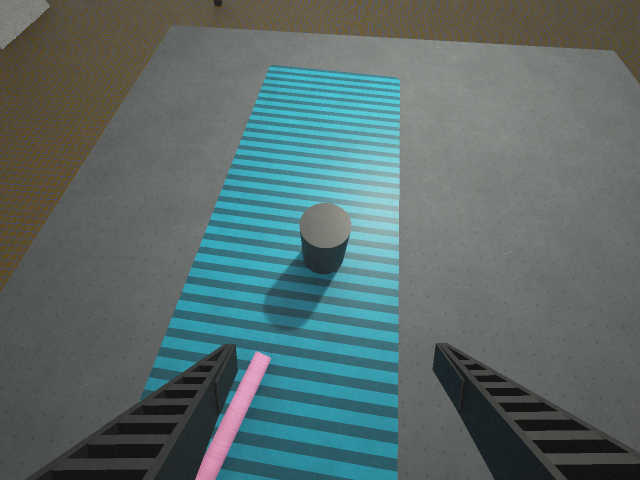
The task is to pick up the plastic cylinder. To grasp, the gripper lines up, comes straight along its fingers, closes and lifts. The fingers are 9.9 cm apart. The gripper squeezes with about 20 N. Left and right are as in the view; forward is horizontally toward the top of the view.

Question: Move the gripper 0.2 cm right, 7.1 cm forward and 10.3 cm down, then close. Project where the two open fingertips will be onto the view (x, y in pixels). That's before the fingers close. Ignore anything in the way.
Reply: (278, 281) and (378, 281)

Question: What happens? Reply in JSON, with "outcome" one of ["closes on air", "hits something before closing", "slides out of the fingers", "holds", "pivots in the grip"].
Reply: {"outcome": "closes on air"}

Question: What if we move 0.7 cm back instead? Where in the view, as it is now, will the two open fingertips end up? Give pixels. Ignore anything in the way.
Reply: (235, 372) and (436, 370)

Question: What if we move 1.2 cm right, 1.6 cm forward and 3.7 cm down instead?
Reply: (274, 332) and (424, 332)

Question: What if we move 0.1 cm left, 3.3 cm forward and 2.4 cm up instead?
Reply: (231, 277) and (439, 277)

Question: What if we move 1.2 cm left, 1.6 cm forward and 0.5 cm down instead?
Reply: (221, 324) and (402, 324)
